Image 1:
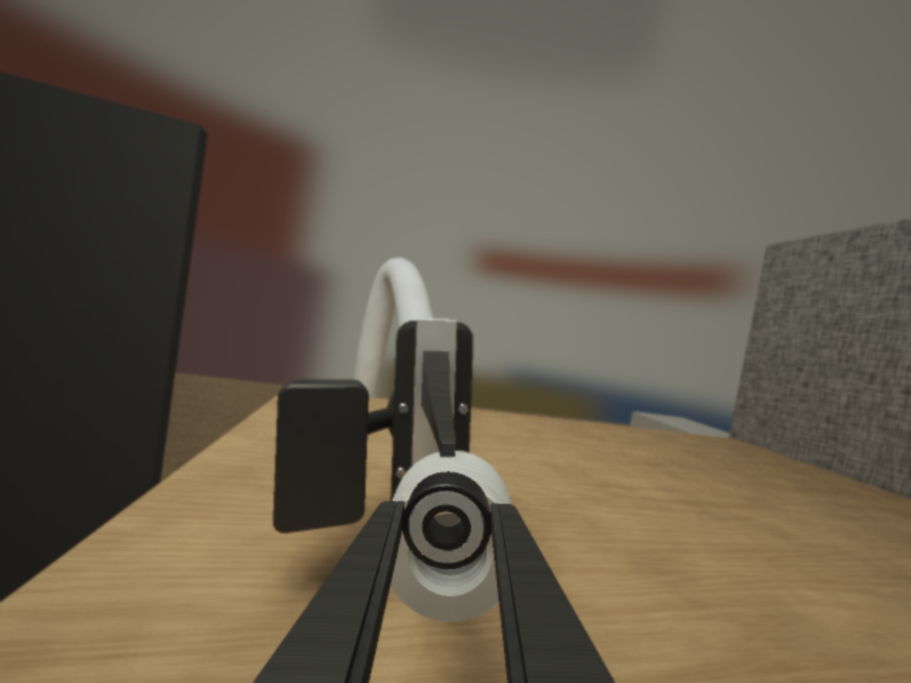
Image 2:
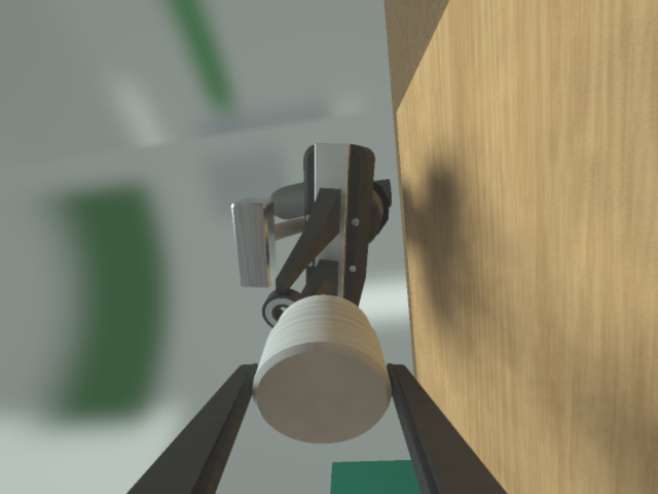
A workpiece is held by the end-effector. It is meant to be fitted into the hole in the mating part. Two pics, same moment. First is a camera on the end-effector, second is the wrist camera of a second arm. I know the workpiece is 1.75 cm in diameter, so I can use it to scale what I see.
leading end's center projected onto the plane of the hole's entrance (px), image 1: (449, 488)
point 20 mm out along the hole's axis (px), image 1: (446, 620)
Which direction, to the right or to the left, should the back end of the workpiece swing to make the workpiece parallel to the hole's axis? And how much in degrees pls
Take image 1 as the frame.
right, 1°
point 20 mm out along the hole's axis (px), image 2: (324, 303)
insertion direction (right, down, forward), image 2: [0.00, 0.36, -0.93]
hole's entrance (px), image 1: (450, 553)
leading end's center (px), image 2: (283, 314)
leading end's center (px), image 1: (448, 511)
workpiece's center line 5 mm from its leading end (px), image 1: (446, 525)
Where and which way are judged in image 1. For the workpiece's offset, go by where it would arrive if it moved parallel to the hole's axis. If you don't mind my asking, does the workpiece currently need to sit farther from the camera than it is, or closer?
farther
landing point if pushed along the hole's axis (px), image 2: (277, 334)
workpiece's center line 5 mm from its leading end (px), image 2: (286, 306)
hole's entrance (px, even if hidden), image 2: (323, 336)
